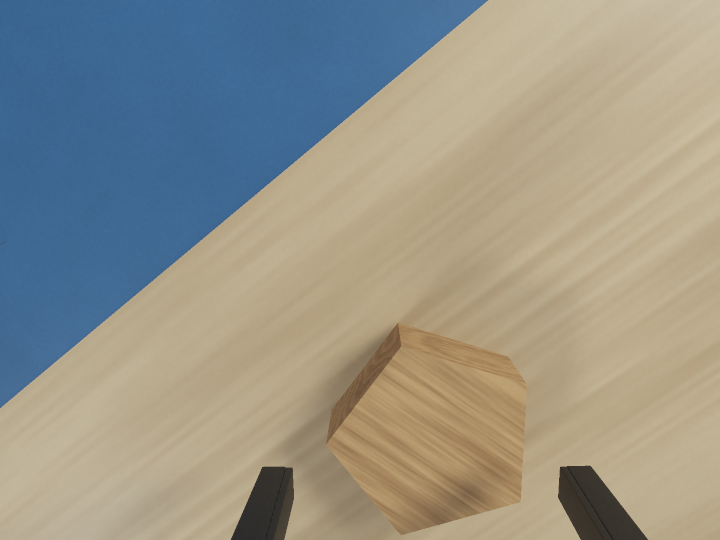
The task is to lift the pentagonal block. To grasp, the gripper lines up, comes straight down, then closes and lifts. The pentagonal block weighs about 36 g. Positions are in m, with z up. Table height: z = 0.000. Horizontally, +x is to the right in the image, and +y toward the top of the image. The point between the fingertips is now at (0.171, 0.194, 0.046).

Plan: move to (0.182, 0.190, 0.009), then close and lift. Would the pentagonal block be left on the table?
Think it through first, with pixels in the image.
Open fingertips: (342, 425) and (551, 424)
Their height above the table: 0.009 m
Way in: a finger hits the pentagonal block at (338, 435).
Answer: Yes

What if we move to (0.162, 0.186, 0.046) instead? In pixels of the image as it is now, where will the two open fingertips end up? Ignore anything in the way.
(261, 507) and (522, 507)

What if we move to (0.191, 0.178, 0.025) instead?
(370, 488) and (597, 487)
